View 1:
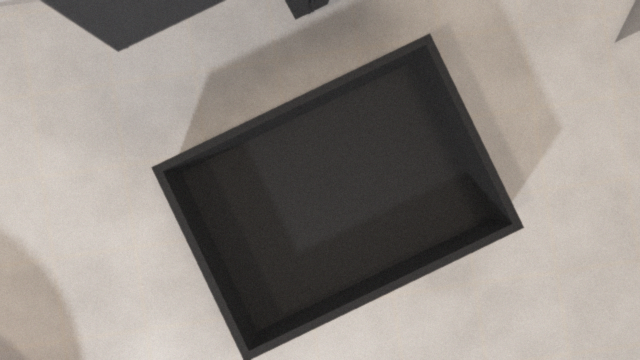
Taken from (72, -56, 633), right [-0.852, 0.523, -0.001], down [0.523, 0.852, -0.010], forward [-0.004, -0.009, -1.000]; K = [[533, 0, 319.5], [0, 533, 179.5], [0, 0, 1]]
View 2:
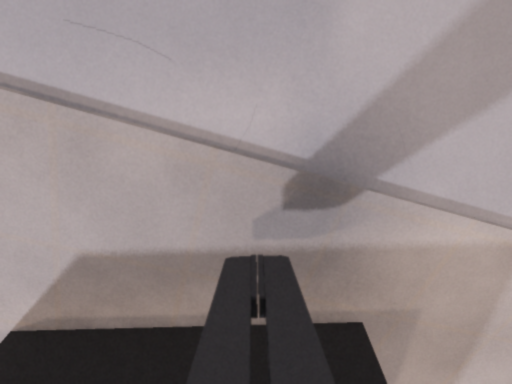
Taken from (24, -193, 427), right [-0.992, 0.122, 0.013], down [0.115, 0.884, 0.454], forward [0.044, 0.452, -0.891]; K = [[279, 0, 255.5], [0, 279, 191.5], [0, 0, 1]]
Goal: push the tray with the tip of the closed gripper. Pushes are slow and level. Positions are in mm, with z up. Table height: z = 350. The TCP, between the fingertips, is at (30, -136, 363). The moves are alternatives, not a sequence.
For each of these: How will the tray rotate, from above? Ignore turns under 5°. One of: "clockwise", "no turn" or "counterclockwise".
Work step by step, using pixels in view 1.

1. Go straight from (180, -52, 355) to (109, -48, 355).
Center of mass: (336, 196)
Path: (146, 300) to (267, 234)
The line of the push goes through the center of mass.
That leaves almost no lever to turn it.
Answer: no turn

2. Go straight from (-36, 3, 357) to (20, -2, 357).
Center of mass: (336, 196)
Path: (557, 173) to (459, 220)
Looking along the push, its line passes 39 mm left of the center of mass.
Pushing on the left turns it clockwise.
Answer: clockwise
